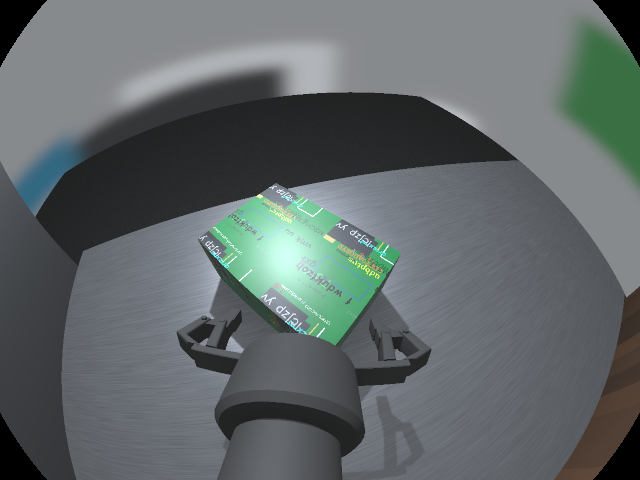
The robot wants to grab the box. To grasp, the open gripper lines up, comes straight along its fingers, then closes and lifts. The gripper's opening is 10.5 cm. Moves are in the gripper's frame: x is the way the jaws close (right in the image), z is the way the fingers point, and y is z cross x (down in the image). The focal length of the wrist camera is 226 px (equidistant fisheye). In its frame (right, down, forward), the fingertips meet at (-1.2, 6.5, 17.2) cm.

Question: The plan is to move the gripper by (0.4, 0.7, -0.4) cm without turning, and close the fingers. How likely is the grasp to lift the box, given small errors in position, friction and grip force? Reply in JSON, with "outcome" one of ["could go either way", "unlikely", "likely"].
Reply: {"outcome": "unlikely"}
